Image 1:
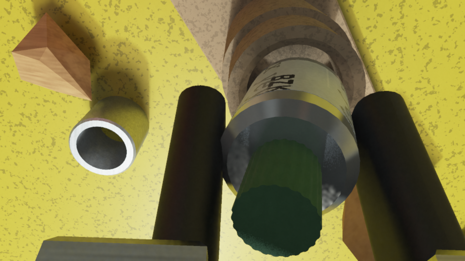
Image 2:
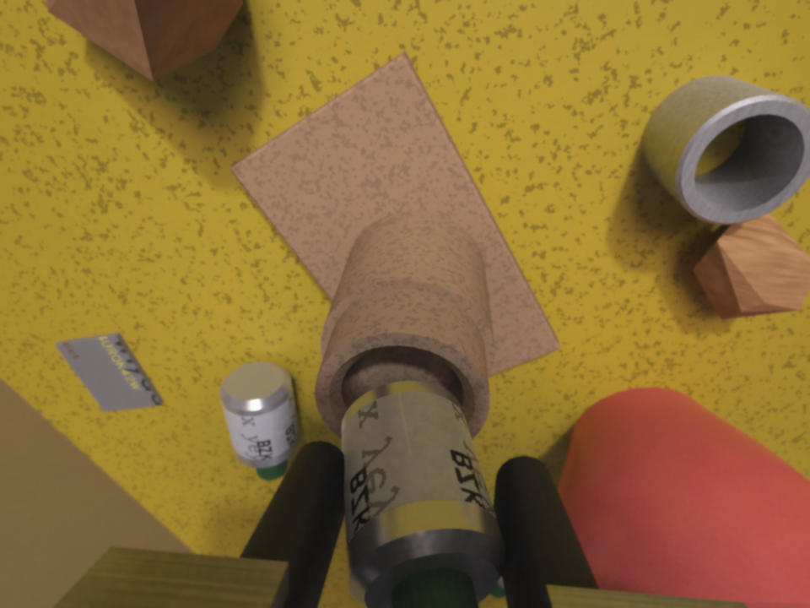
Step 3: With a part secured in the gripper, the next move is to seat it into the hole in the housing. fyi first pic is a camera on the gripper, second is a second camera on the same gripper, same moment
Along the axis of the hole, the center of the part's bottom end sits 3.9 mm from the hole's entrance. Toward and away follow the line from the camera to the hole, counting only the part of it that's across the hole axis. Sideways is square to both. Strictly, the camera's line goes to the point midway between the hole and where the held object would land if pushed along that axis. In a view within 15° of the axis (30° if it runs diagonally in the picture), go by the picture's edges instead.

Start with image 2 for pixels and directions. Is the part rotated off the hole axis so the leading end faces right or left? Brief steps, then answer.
Leading end at (401, 417)
30 mm back along its center line: (431, 586)
If it were straight, that would be at (383, 584)
The difference has a component of 48.3 px right
At about 7.48 px/mm, that's 48.3 / 7.48 = 6.5 mm
Its tail end leans asin(6.5 / 30) = 13° that way, so its leading end points left
=> Left
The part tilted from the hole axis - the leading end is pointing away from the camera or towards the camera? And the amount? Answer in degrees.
Towards, 1°
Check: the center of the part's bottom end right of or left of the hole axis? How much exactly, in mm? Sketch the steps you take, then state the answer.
Leading end at (401, 417), hole at (401, 403)
Gap along the axis ≈ 3.9 mm
Pushed straight in, it lands at (402, 402)
Its miss has a component of 1.6 px right
Scale that way ≈ 5.25 px/mm
Offset = 1.6 / 5.25 = 0.3 mm
=> Right, 0.3 mm
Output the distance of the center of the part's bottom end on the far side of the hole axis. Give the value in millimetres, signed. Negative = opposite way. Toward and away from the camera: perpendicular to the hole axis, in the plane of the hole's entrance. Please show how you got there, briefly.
Image 2: leading end at (401, 417), hole at (401, 403)
Image 1: leading end at (296, 102), hole at (295, 95)
Let g be the gap along the axis, d the offset away from image 2's camera, and s the offset to the right in image 2
s ≈ 0.3 mm
In image 2 it looks 2.6 mm out along the axis: 0.71 g + 0.71 d = 2.6
In image 1 it looks 1.6 mm out along the axis: 0.4 g - 0.79 d - 0.46 s = 1.6
Solving: g = 3.9 mm, d = -0.2 mm
=> -0.2
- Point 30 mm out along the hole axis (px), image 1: (323, 163)
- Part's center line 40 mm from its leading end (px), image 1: (277, 210)
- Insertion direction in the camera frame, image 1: [0.03, -0.46, 0.89]
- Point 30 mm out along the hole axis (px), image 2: (384, 556)
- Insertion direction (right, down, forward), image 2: [0.08, -0.55, 0.83]
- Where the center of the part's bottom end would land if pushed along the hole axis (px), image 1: (294, 96)
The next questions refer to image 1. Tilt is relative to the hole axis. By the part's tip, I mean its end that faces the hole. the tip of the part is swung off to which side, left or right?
right
